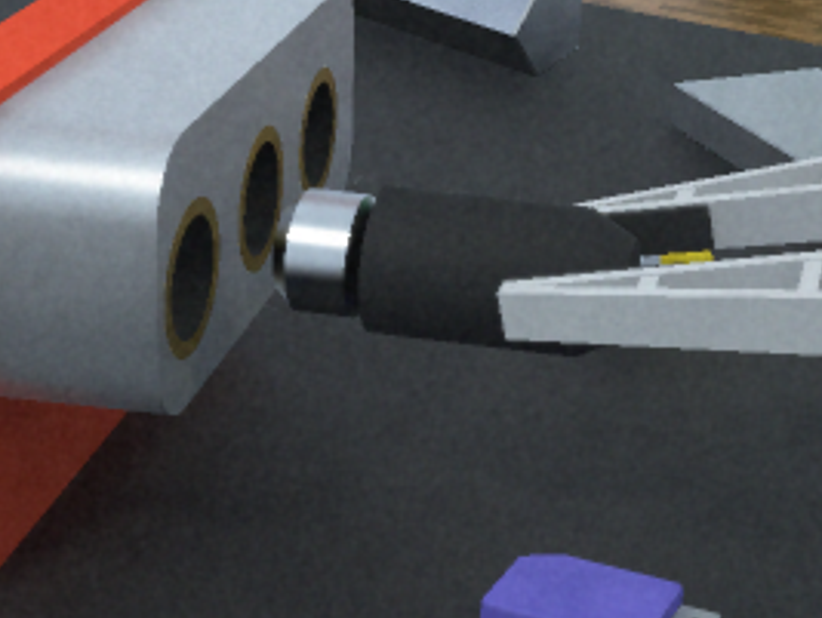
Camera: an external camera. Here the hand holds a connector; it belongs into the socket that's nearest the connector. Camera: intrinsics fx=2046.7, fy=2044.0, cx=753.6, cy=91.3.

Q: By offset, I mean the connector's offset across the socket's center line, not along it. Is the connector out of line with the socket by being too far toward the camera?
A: No

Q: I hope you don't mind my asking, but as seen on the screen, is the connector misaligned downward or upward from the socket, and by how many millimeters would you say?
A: Upward, 5.7 mm

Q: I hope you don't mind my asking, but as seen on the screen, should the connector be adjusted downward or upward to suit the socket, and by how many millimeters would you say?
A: Downward, 5.7 mm
